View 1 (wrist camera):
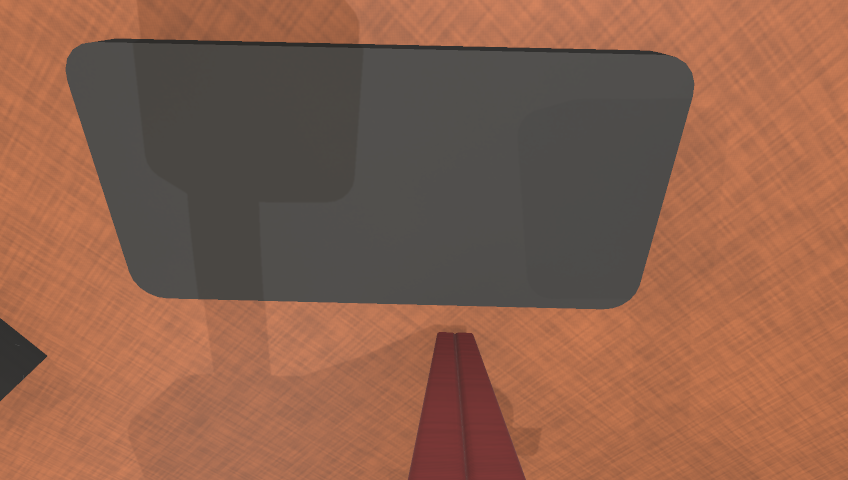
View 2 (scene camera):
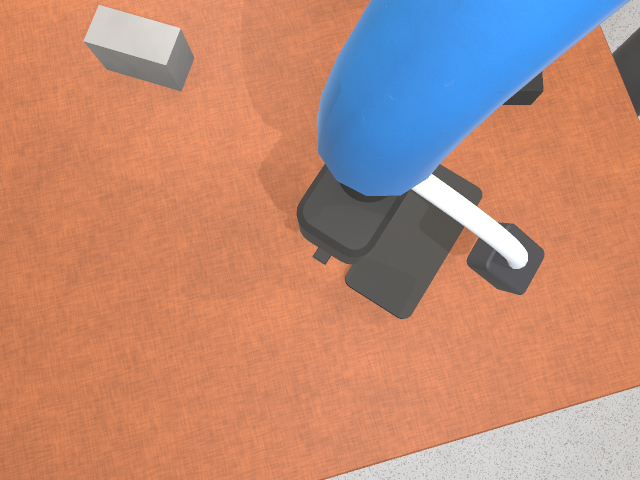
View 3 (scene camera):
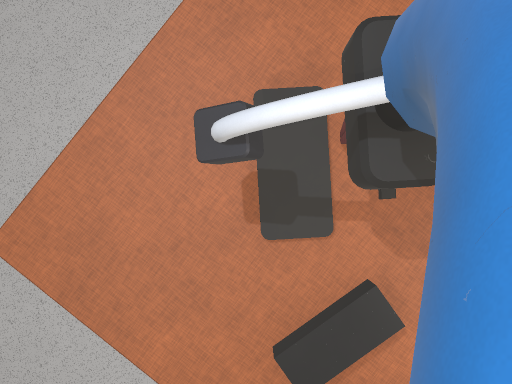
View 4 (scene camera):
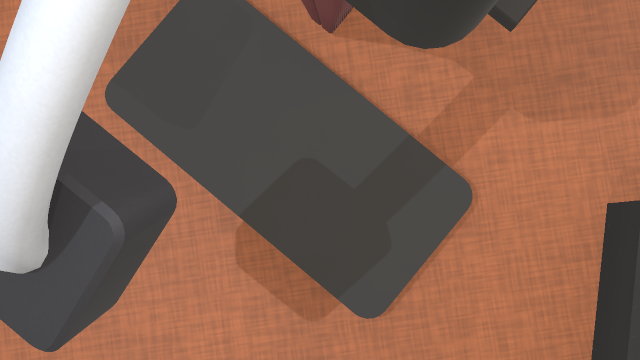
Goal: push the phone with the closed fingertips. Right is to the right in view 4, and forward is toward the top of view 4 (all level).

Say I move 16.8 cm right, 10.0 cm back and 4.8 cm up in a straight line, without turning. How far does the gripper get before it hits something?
All the way
